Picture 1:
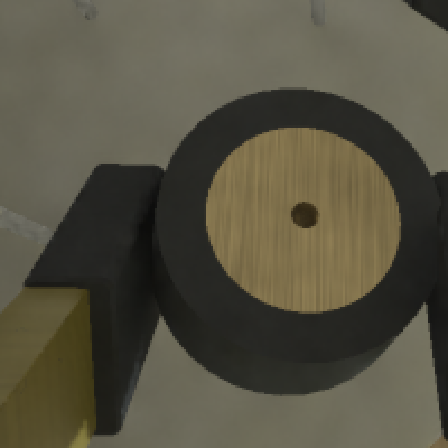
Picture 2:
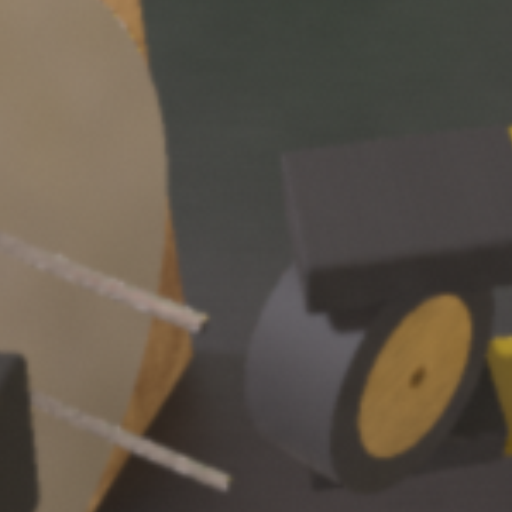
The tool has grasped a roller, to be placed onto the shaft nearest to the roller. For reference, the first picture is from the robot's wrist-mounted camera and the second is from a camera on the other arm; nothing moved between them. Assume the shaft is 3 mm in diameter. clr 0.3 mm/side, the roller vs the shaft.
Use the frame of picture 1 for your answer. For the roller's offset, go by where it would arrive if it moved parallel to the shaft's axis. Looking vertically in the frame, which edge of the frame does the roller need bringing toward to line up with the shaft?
The top edge
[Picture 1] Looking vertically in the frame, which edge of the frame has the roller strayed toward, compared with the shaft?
The bottom edge
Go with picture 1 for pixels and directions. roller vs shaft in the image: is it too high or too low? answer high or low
low
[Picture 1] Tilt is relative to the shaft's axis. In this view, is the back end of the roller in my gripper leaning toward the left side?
No
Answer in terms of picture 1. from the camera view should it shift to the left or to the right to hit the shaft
to the right
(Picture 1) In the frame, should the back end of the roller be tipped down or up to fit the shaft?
down
